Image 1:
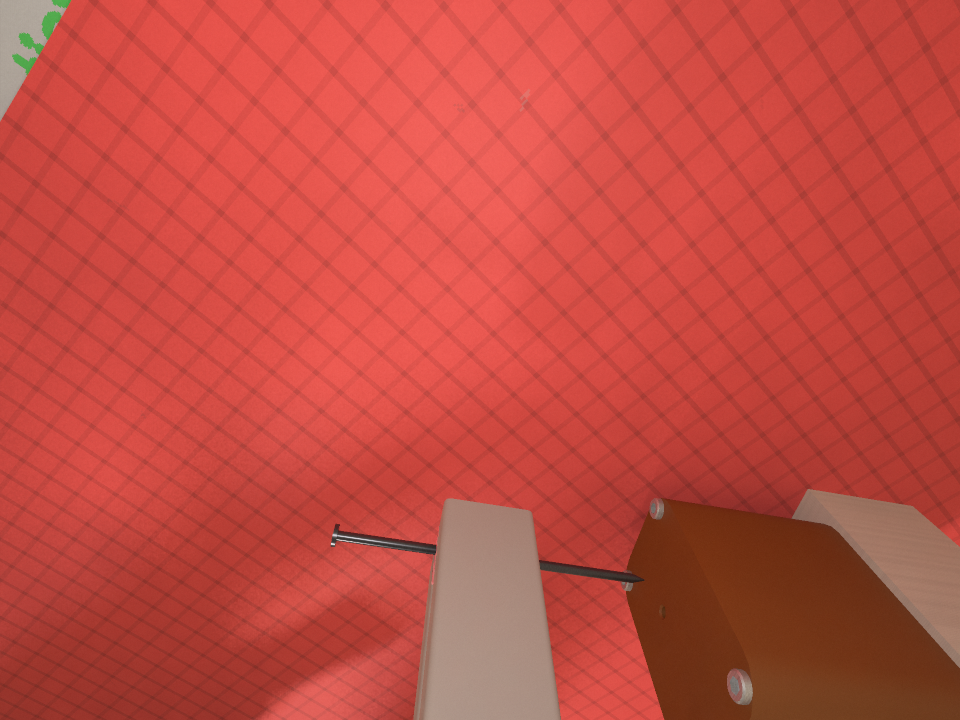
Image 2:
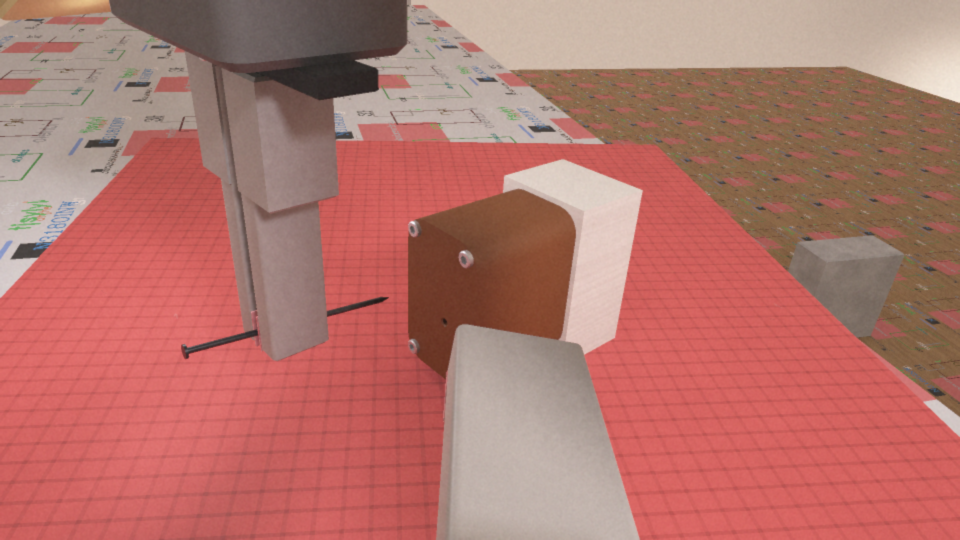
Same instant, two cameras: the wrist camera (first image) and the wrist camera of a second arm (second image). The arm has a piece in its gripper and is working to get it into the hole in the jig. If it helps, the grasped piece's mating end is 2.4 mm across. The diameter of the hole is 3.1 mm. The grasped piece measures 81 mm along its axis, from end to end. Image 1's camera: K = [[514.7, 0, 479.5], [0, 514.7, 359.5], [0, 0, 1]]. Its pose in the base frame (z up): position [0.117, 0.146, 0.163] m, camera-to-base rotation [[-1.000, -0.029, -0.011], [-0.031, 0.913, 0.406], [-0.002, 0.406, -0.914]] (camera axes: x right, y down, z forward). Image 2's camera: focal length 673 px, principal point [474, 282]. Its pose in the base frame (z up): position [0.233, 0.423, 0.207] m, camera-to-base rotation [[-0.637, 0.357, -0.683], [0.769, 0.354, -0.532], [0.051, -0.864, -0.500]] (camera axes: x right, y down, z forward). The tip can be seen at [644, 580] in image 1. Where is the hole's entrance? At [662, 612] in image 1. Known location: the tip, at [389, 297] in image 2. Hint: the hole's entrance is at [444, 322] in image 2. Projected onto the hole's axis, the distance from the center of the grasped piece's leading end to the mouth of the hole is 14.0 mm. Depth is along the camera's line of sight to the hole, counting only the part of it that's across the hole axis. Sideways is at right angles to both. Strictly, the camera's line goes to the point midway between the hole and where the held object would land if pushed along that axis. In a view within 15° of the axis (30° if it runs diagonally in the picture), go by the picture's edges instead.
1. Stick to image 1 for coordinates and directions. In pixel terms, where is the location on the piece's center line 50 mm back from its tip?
[458, 553]
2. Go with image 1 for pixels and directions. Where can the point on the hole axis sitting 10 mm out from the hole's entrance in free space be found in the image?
[629, 607]
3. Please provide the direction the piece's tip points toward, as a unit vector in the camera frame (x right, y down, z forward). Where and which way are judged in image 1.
[0.97, 0.20, 0.16]
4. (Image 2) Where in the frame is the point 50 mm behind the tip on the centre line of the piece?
[270, 328]
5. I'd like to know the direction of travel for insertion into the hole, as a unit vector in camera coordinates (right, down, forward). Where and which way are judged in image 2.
[0.75, -0.30, 0.59]
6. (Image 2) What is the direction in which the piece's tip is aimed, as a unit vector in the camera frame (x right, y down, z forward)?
[0.78, -0.21, 0.58]
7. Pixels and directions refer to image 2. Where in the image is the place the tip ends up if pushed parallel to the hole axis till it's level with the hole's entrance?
[416, 287]
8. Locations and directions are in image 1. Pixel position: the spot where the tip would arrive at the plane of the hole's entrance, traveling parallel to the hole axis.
[695, 587]
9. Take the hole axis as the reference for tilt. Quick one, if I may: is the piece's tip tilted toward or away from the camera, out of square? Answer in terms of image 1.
Away
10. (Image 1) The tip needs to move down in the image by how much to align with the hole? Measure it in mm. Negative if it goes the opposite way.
7.5
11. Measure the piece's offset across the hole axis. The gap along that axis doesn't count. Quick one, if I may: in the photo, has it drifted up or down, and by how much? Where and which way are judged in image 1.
Up, 7.5 mm
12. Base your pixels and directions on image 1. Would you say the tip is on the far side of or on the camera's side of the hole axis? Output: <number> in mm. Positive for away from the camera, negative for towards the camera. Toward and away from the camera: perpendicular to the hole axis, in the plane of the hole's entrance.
-18.8
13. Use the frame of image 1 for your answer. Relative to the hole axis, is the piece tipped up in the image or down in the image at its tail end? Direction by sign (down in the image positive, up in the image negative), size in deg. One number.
0
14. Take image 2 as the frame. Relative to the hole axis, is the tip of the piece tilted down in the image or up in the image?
Down
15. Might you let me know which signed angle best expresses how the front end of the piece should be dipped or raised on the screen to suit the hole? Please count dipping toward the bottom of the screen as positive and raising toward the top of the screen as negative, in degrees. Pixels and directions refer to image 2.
-5°
